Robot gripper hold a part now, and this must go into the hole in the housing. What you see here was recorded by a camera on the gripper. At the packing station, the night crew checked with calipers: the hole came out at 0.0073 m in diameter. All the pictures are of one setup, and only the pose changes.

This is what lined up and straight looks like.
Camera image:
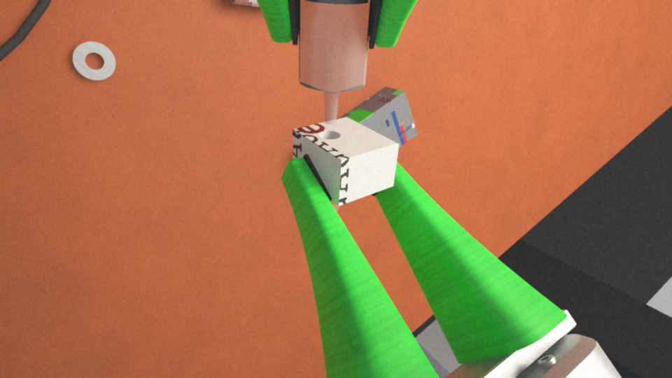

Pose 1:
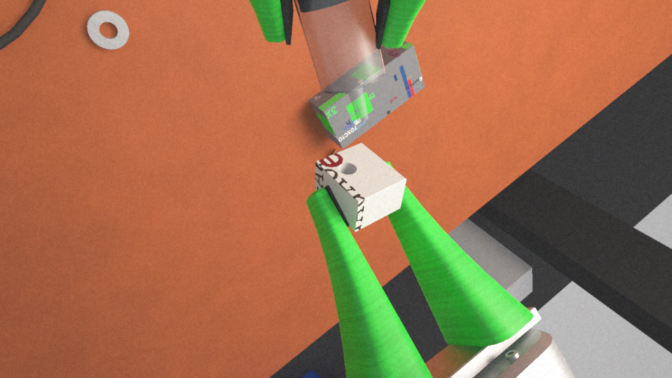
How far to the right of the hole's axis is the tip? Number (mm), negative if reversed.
3.8

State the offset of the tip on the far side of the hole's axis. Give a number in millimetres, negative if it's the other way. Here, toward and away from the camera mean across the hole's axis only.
-8.3
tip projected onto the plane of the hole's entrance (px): (356, 183)

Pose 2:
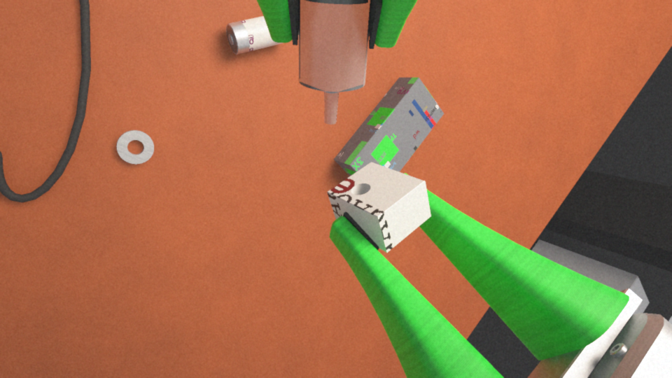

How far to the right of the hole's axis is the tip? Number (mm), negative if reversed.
-3.9
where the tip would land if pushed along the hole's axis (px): (350, 191)

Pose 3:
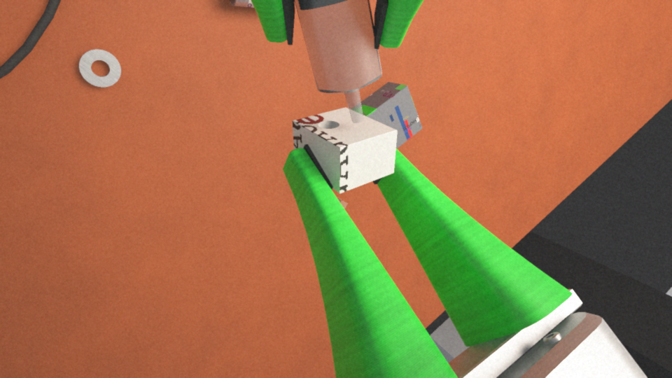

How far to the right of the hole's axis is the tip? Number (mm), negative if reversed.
9.7

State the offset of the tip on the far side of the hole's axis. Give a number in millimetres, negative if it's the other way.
-3.7
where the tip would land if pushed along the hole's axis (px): (357, 129)

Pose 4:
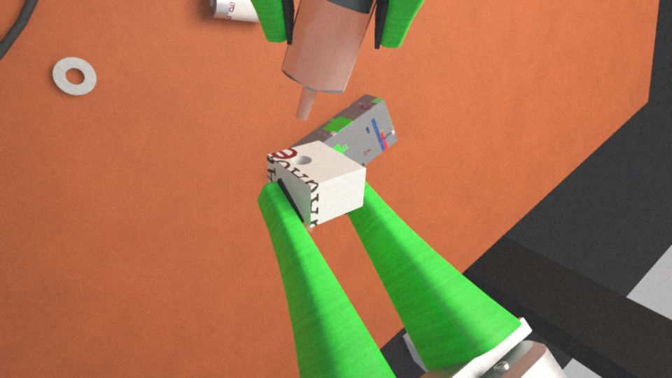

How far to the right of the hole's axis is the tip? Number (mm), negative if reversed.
-0.2

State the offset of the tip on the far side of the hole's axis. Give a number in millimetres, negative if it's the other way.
-3.9
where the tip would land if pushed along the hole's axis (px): (301, 165)

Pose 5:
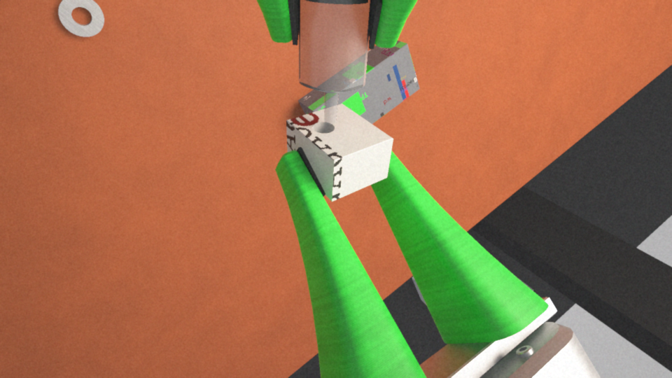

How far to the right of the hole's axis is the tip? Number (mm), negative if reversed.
2.1

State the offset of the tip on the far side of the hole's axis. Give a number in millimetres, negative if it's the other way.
0.5
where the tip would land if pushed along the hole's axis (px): (330, 127)

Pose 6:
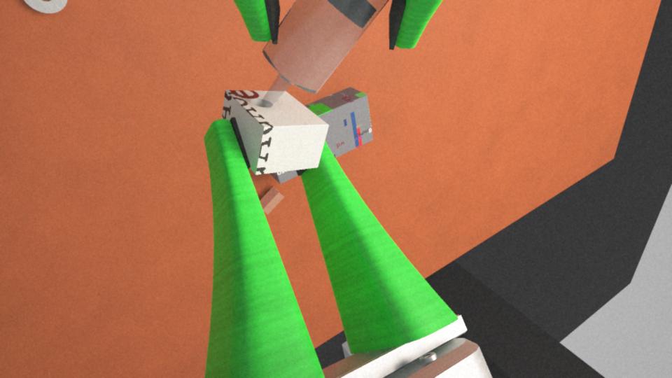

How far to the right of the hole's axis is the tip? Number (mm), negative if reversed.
1.7

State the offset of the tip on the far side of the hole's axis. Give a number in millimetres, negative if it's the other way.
-2.3
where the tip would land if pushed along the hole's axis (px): (266, 106)

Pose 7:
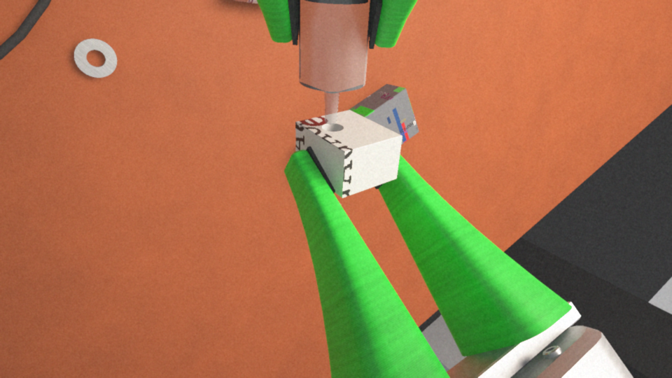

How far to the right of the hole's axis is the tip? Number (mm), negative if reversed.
-0.8

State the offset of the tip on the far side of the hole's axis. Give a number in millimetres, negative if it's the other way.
-0.9
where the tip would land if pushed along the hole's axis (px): (330, 128)
